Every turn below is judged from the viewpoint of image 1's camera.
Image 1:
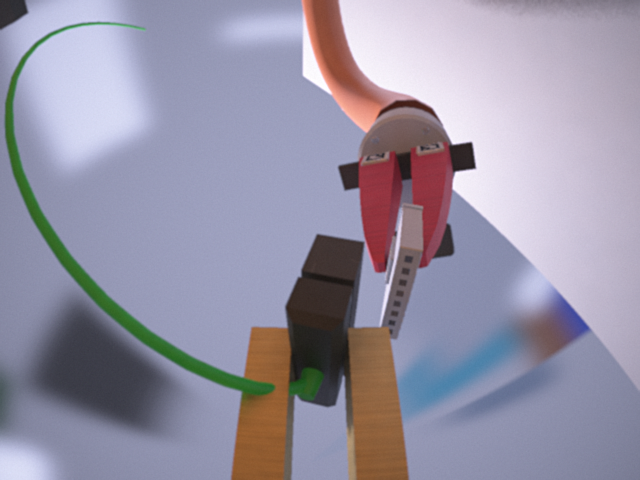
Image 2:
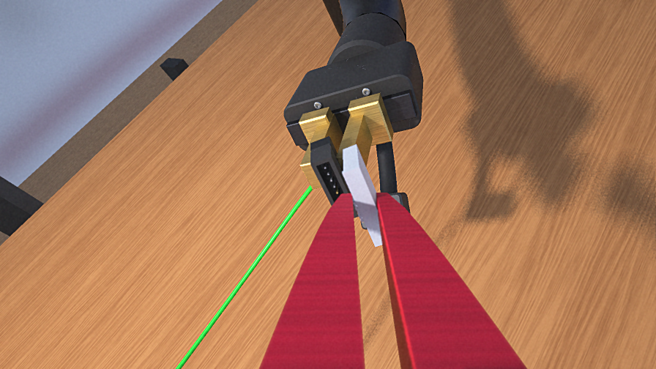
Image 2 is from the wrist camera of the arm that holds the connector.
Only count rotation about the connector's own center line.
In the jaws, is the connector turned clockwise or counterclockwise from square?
Clockwise
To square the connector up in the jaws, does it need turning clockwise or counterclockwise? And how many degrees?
Counterclockwise, 21°
